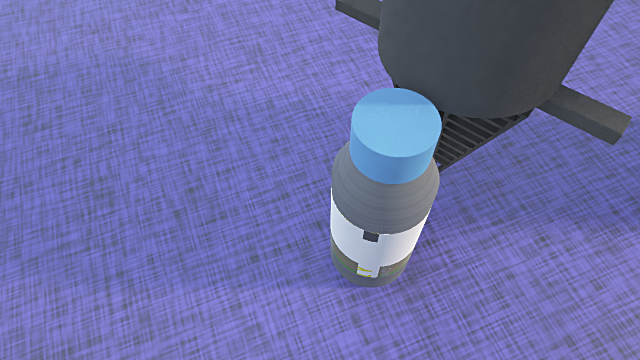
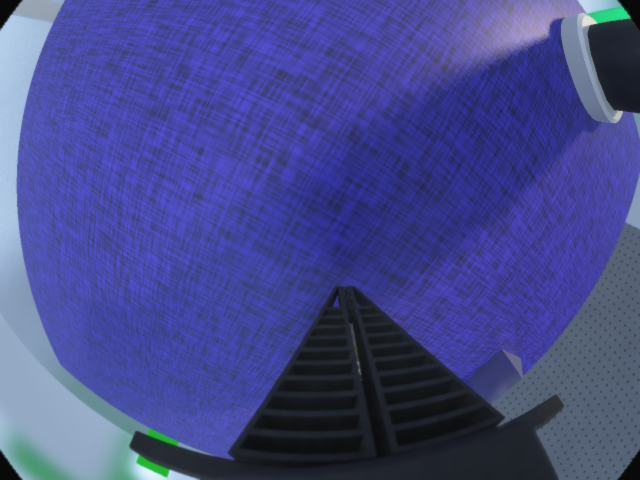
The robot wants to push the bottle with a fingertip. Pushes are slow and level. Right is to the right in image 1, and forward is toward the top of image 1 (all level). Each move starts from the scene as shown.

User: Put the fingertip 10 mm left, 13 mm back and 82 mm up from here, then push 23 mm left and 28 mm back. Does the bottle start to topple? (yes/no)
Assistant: yes

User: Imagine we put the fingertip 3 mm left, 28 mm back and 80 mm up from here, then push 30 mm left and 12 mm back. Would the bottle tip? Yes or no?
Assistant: Yes

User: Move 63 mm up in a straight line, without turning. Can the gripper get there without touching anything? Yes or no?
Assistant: Yes

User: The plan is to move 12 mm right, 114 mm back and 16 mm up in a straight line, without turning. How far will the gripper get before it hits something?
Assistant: About 6 mm
